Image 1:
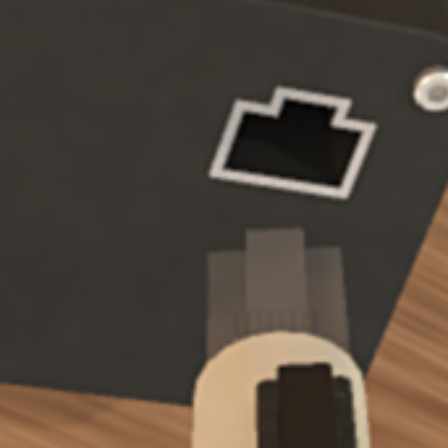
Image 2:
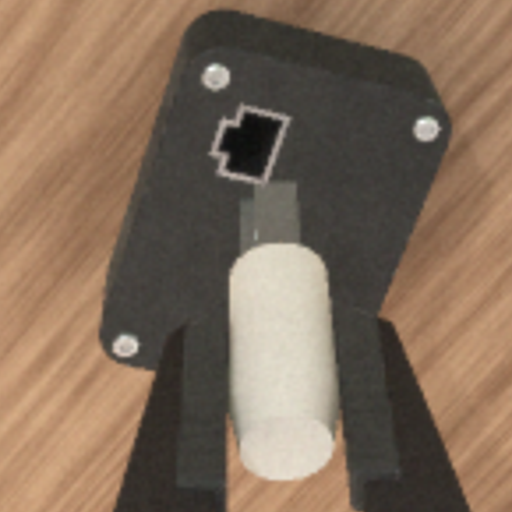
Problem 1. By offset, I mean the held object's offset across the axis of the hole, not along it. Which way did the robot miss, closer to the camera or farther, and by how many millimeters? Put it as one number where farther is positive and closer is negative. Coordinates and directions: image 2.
+3.7 mm
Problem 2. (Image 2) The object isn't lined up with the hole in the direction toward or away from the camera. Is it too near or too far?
Too far
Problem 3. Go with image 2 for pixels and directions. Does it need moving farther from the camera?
No.
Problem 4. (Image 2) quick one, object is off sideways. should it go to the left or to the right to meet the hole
to the left
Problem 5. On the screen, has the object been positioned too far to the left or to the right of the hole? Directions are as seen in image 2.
It has been positioned too far to the right.
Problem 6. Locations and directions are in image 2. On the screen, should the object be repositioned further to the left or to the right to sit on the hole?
It should be repositioned further to the left.
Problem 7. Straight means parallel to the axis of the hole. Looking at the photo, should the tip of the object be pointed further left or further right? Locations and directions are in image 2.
It should be pointed further left.
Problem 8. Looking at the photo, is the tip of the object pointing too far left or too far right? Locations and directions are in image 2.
It's pointing too far right.
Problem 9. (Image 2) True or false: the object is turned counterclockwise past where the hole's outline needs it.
True
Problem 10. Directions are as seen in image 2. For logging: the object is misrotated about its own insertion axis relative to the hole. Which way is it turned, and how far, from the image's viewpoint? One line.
counterclockwise 18 degrees
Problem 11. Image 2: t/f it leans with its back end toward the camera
false
